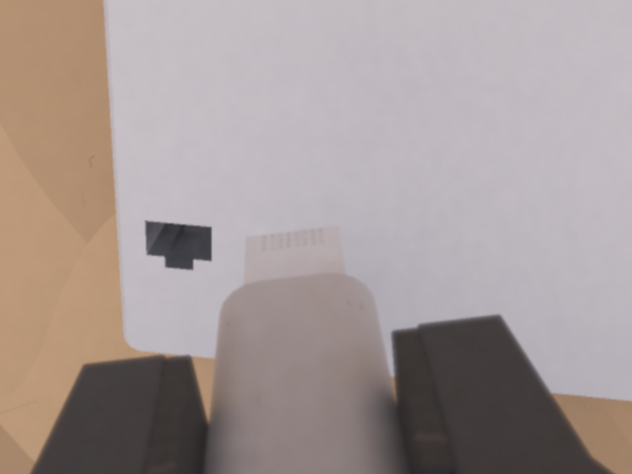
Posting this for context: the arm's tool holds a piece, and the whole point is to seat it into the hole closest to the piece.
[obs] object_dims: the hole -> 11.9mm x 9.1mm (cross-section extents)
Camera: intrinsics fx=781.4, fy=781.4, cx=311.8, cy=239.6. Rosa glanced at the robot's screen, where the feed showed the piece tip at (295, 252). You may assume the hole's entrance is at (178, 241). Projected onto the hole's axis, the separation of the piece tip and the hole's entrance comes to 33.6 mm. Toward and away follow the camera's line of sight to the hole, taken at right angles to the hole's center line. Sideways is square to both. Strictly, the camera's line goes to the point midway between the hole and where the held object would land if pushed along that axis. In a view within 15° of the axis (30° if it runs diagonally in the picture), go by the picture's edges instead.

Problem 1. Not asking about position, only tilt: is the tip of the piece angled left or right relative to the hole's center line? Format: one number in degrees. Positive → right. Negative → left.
-9

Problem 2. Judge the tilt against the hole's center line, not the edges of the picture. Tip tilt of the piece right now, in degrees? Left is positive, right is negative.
+9°

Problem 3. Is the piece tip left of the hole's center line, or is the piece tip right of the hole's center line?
Right

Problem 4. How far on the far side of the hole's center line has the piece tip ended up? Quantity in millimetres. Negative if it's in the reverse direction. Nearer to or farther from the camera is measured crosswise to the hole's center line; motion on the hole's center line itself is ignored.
-24.5

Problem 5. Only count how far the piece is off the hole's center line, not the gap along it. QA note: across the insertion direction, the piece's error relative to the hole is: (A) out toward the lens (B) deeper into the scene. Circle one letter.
A

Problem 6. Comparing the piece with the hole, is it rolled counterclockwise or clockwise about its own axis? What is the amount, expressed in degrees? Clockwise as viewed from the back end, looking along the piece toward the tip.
Counterclockwise, 10 degrees

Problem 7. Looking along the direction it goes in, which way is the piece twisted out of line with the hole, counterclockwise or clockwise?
It's twisted 10° counterclockwise out of line.
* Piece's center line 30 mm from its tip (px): (304, 421)
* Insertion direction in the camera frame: [0.09, -0.45, 0.89]
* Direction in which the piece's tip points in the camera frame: [-0.05, -0.51, 0.86]
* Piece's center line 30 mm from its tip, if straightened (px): (260, 402)
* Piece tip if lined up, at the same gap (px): (120, 350)
